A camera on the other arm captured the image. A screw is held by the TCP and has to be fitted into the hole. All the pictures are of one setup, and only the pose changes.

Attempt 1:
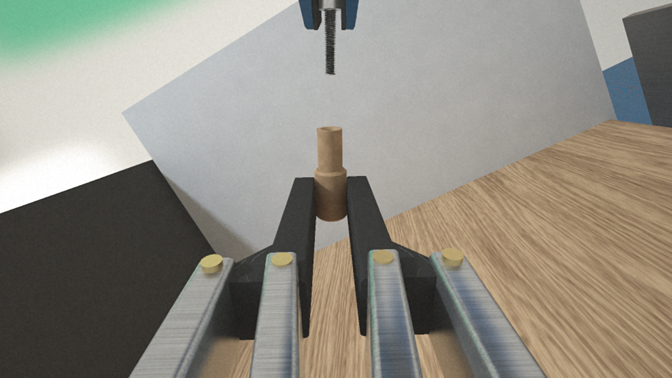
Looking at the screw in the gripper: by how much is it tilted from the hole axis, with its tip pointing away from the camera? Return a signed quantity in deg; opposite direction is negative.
0
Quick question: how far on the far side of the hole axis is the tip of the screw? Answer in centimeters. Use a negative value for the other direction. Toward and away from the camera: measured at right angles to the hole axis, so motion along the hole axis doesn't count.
0.24
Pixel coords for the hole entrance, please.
[329, 128]

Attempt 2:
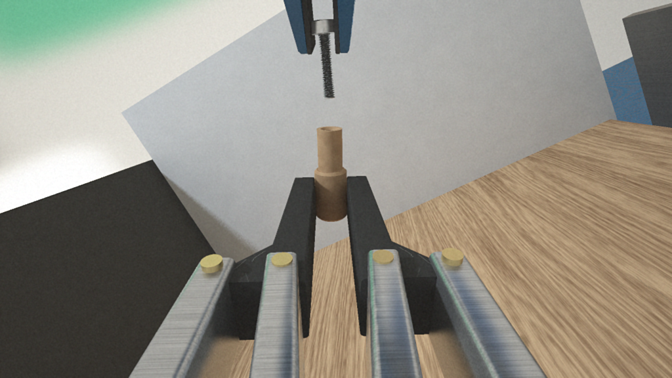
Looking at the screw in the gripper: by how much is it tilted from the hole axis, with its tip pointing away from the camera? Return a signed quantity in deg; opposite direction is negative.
-1
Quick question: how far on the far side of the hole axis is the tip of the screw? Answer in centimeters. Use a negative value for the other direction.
-0.22
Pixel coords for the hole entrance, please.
[329, 128]

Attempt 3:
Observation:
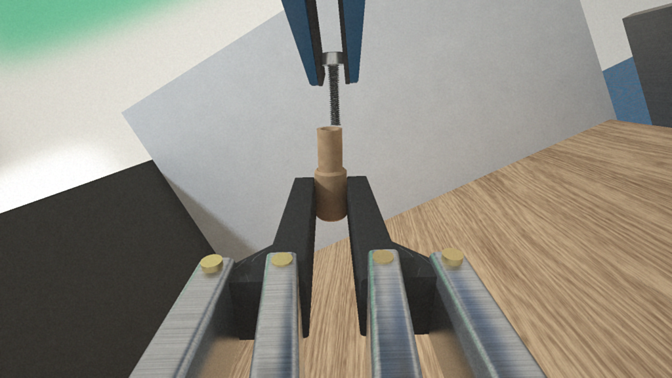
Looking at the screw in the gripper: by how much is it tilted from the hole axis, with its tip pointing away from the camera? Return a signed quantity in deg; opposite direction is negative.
-6
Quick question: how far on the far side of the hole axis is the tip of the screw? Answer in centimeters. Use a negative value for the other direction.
-0.20
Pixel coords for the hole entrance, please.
[329, 128]
